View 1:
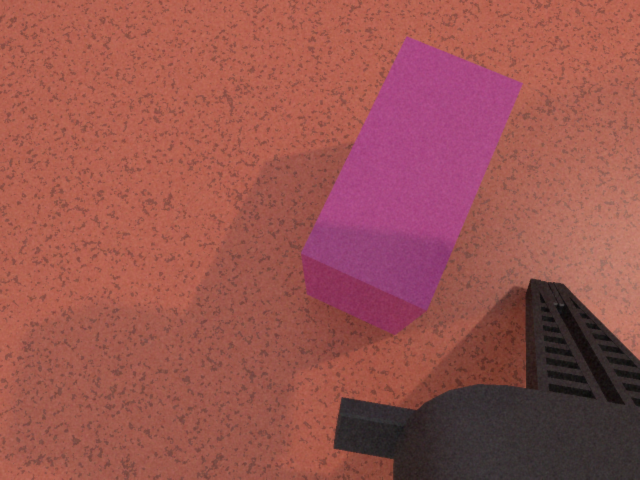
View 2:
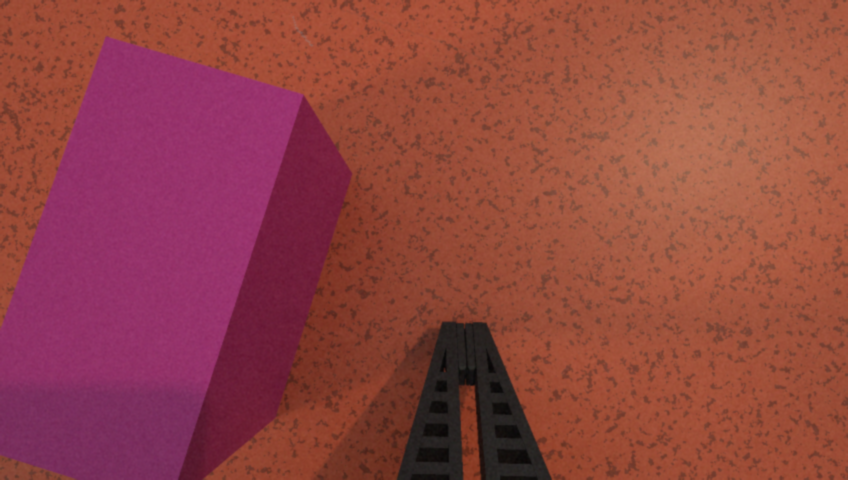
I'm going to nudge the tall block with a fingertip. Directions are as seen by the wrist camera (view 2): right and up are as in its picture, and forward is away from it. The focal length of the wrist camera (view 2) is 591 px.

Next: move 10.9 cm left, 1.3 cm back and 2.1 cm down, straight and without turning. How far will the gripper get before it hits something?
About 3.9 cm
